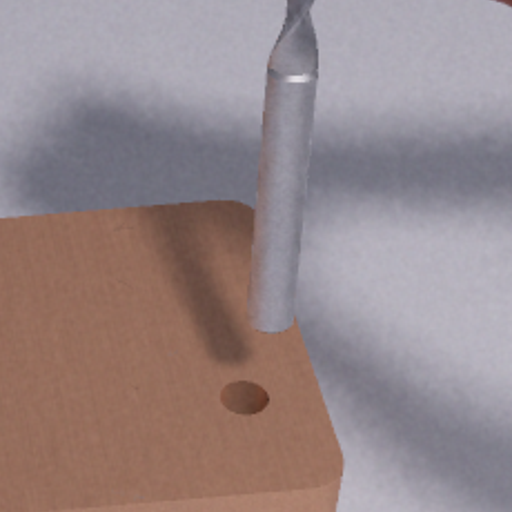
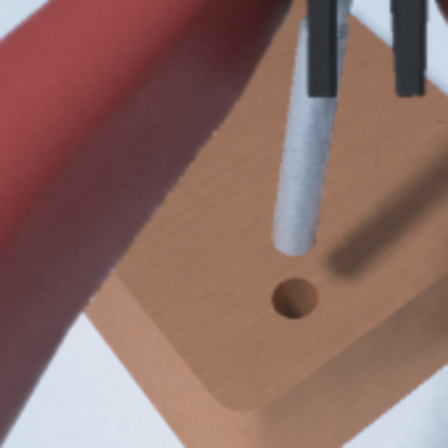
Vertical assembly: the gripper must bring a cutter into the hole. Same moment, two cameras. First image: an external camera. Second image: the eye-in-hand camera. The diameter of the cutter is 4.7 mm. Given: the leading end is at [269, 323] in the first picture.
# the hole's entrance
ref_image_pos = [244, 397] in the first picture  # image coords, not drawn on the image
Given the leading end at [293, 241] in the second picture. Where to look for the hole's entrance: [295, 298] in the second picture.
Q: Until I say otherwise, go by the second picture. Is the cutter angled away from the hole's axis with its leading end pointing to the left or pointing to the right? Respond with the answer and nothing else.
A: Left

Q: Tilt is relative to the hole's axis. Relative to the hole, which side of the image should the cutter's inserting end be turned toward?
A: Right

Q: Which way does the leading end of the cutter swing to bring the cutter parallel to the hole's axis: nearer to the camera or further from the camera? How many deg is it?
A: Further, 4 degrees

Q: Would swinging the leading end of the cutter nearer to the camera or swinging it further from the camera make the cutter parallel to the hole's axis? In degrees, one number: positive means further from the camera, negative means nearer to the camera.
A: +4

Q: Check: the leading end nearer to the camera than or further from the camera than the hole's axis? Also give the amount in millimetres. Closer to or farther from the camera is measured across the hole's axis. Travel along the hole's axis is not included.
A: Nearer, 2 mm

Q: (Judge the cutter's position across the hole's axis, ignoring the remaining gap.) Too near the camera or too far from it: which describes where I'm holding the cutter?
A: Too near the camera.

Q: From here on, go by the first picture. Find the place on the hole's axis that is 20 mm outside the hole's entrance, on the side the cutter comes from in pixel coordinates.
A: [261, 252]

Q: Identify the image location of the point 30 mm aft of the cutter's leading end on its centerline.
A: [294, 52]

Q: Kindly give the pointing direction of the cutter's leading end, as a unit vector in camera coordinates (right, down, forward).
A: [0.04, 0.81, 0.58]

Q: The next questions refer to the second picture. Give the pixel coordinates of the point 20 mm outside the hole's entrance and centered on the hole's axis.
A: [292, 170]

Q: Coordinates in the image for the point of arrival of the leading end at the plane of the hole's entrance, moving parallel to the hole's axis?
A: [295, 311]

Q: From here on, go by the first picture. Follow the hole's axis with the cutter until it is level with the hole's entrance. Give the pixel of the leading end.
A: [259, 403]
